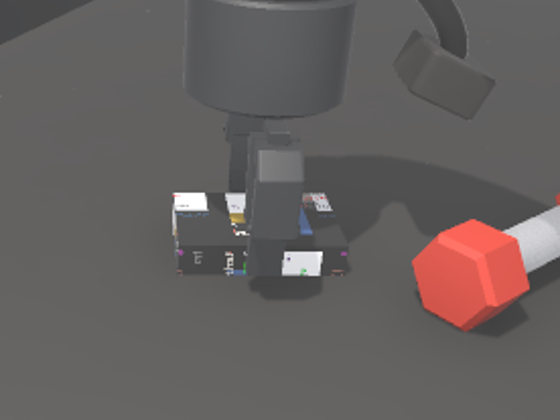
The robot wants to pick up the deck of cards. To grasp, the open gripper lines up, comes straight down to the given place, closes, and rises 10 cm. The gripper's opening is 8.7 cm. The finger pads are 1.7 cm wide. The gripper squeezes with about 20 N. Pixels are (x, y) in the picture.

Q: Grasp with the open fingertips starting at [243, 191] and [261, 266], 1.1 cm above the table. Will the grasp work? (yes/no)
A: yes
